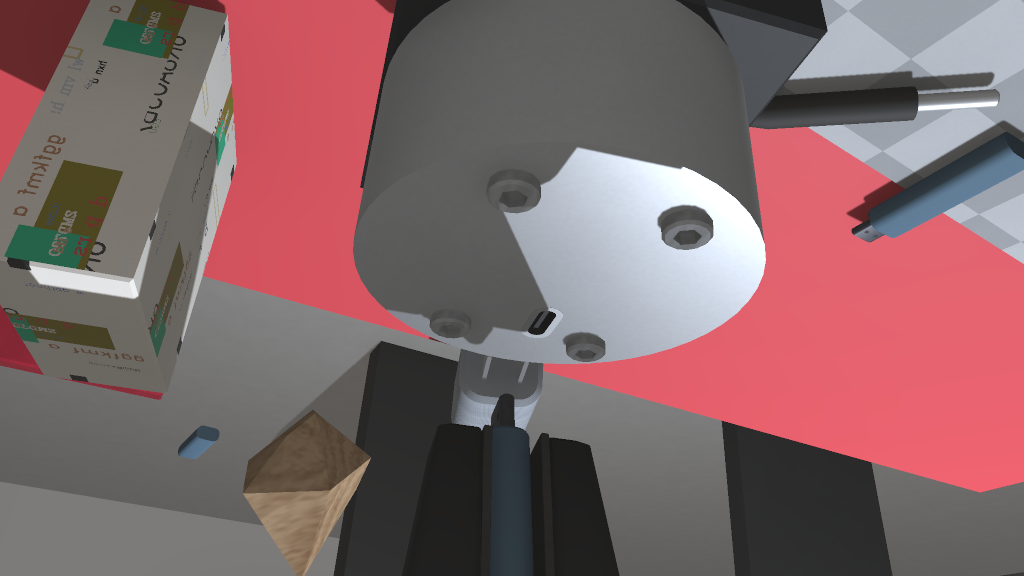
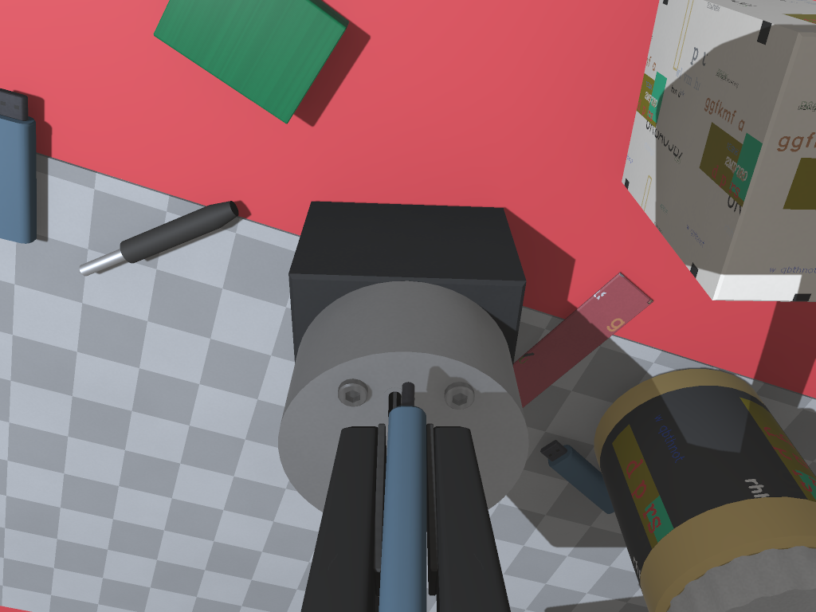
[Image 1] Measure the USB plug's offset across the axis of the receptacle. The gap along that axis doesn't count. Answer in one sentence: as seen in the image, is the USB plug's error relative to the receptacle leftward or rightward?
Its error is leftward.
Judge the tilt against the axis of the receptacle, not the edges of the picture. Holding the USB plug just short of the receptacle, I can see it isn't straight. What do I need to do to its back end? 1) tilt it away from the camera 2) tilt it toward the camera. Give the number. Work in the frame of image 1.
1
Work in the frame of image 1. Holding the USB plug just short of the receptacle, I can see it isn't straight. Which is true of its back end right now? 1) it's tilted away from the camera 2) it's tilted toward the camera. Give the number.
2
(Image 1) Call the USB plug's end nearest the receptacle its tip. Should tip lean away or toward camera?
toward
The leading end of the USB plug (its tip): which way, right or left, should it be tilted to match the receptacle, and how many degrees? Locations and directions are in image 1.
Right, 4°
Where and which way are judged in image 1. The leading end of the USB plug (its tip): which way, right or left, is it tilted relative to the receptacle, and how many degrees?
Left, 4°
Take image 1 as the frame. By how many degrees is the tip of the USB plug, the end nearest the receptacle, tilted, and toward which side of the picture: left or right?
4° to the left
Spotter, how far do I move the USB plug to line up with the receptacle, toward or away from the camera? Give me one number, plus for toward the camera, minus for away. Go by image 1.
+11.1 mm
